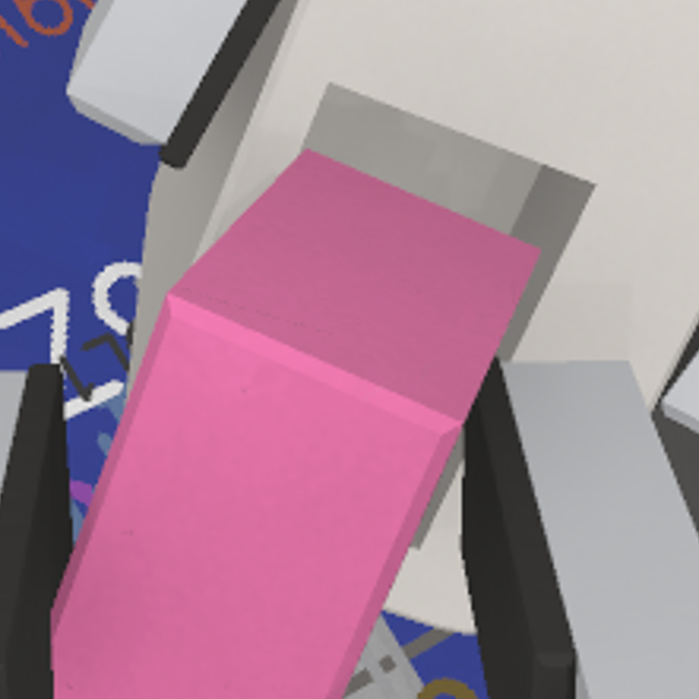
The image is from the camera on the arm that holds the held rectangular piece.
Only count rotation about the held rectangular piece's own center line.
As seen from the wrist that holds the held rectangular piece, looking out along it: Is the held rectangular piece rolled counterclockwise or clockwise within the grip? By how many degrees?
21° clockwise
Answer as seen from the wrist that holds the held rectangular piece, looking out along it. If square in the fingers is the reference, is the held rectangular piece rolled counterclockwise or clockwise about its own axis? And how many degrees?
21° clockwise
